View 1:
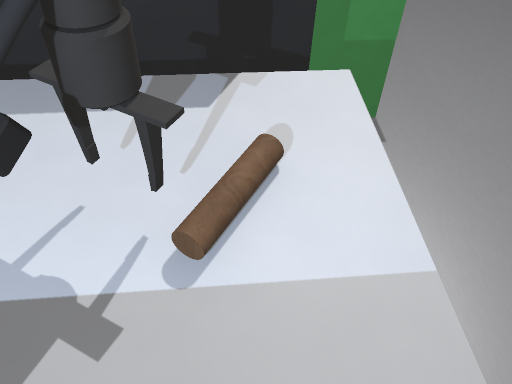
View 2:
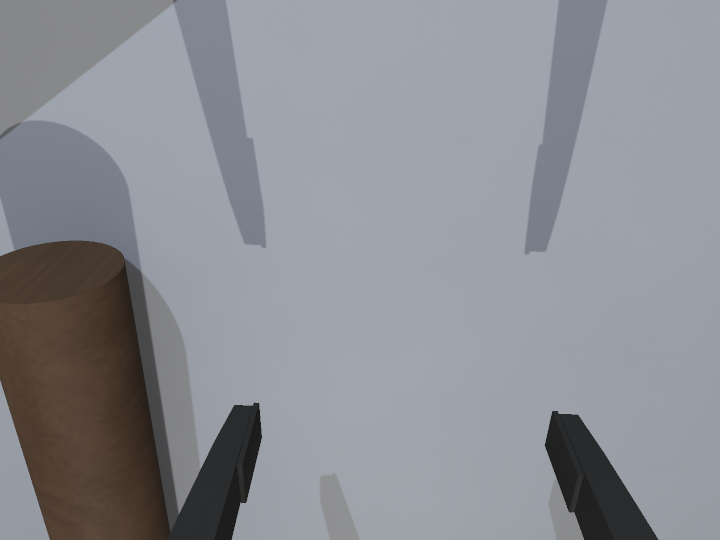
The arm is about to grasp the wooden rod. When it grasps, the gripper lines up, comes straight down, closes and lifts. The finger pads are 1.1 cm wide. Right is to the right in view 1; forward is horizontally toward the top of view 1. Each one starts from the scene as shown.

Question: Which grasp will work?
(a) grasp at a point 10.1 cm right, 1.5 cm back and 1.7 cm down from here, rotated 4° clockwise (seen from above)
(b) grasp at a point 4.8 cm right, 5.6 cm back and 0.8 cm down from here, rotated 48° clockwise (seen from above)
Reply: (a)
